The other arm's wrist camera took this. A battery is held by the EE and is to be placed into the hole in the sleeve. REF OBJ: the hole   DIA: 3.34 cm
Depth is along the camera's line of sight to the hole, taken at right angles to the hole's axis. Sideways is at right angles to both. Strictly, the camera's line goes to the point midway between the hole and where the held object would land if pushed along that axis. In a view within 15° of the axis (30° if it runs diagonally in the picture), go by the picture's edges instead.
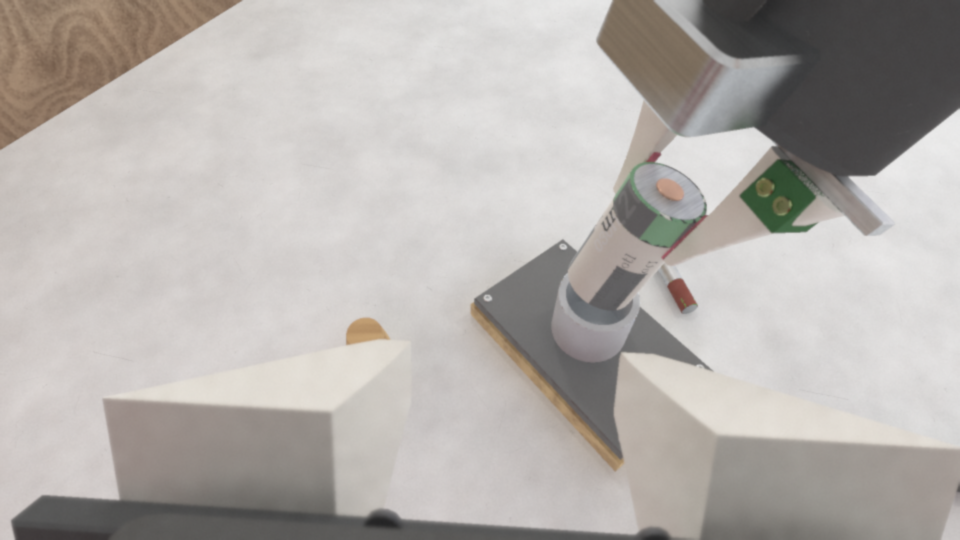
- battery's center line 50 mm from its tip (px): [654, 209]
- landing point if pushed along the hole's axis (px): [594, 299]
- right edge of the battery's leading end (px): [631, 297]
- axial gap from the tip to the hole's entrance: 16 mm
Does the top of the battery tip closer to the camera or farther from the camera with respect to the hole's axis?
farther
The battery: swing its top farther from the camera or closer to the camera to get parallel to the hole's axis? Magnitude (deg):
closer, 8°
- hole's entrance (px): [599, 296]
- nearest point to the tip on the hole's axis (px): [605, 277]
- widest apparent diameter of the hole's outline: 68 px
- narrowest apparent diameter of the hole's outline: 54 px
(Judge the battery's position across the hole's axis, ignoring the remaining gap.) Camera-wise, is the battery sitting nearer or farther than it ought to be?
nearer
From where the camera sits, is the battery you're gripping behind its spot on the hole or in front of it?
In front
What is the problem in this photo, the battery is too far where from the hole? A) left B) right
A
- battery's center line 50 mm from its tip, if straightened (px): [622, 210]
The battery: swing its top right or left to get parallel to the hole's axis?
left
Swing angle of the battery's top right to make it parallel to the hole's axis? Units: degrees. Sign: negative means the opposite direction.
-14
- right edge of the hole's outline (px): [632, 306]
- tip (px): [599, 281]
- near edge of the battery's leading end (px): [592, 306]
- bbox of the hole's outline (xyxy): [566, 269, 632, 325]
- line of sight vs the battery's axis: 46°
